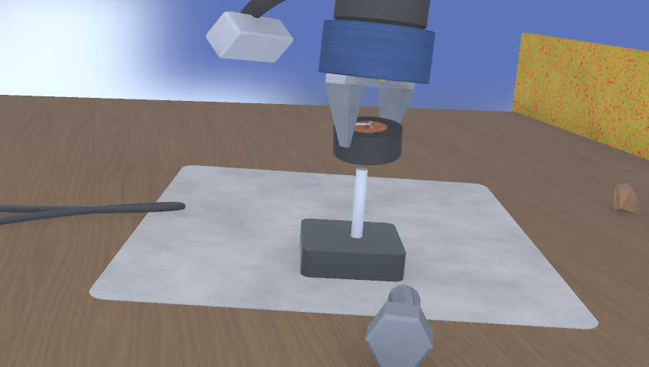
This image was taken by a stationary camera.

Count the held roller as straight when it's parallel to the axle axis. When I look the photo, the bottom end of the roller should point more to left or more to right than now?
left
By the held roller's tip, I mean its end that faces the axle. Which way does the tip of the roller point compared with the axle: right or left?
Right
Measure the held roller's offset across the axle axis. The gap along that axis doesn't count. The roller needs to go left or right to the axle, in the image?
Left
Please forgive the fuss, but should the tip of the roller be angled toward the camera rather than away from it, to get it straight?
Yes
